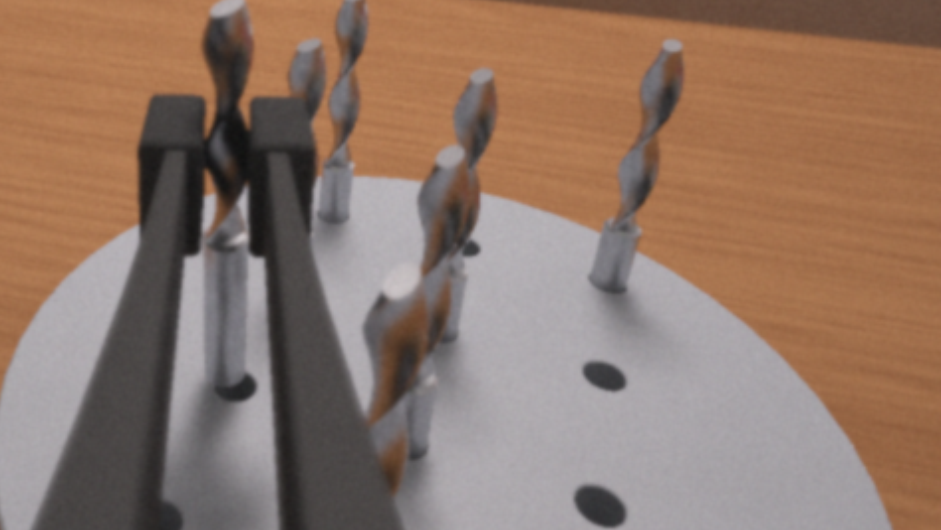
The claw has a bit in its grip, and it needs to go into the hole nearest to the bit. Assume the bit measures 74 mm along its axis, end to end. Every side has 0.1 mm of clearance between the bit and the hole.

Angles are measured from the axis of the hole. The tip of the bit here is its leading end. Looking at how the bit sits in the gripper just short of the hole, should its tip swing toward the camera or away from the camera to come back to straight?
Its tip should swing 6.2° toward the camera.
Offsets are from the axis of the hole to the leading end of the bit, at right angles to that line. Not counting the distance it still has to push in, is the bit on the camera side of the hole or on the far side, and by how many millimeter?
On the far side, 1.1 mm.
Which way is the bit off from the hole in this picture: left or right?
left
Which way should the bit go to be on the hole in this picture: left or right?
right
